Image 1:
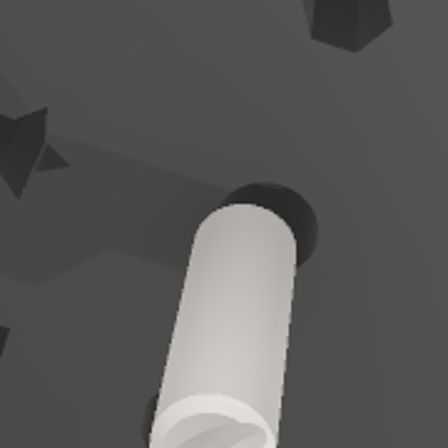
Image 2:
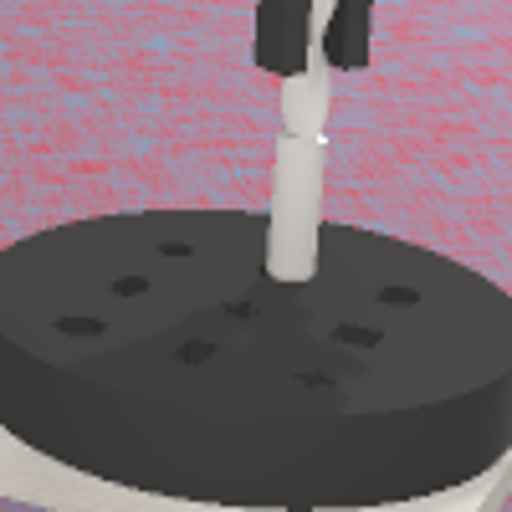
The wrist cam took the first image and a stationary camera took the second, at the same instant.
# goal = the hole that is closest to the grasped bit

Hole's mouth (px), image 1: [265, 229]
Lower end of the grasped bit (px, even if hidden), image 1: [245, 244]
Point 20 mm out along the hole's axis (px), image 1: [252, 323]
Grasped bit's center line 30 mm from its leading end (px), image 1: [221, 396]
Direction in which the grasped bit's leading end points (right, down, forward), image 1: [0.08, -0.31, 0.95]
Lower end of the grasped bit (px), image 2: [290, 275]
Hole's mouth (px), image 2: [282, 271]
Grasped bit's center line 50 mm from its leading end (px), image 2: [305, 94]
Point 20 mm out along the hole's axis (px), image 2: [288, 201]
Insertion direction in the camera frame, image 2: [-0.01, 0.95, 0.31]
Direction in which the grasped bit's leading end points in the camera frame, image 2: [-0.01, 0.95, 0.31]
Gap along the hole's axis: 0.2 mm
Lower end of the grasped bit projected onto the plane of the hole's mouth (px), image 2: [290, 275]
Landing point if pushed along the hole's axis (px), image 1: [245, 244]
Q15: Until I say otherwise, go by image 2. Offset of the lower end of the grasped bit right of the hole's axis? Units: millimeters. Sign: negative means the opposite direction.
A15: 2.0
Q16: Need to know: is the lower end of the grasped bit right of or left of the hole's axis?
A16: Right
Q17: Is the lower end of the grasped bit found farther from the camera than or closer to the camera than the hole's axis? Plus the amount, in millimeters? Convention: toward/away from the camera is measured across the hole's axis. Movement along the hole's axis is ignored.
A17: Closer, 2.4 mm
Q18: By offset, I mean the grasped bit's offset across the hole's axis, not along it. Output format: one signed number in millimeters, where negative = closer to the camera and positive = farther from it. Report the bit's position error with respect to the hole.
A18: -2.4
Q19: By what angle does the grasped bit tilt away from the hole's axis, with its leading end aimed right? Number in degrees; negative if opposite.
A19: 0
